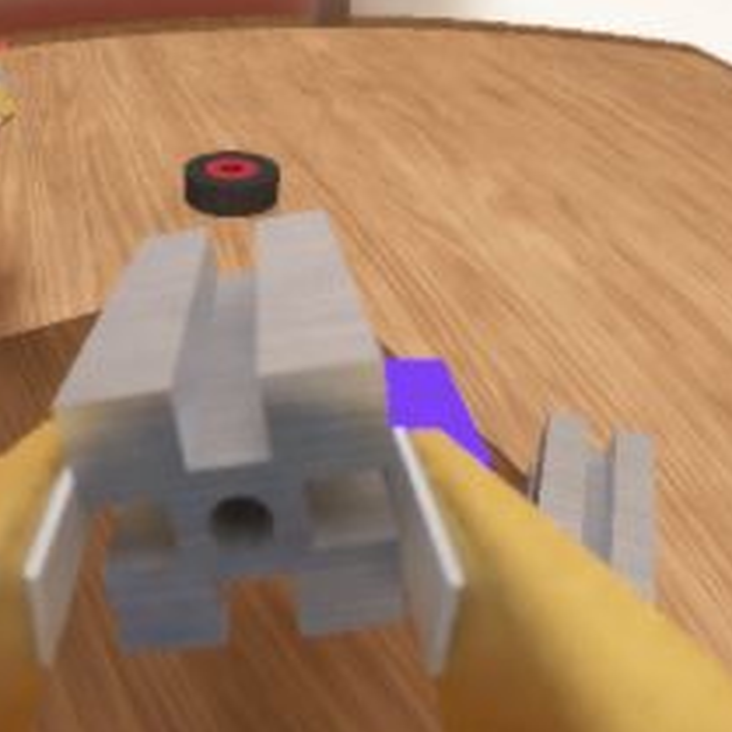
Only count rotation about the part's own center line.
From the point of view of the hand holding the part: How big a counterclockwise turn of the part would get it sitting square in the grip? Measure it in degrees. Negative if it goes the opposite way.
-11
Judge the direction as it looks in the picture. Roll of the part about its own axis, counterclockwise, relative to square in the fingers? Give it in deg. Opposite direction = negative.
11
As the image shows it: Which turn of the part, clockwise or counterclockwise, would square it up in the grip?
Clockwise
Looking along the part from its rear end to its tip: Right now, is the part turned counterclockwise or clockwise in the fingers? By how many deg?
11° counterclockwise
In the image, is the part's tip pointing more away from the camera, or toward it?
Away
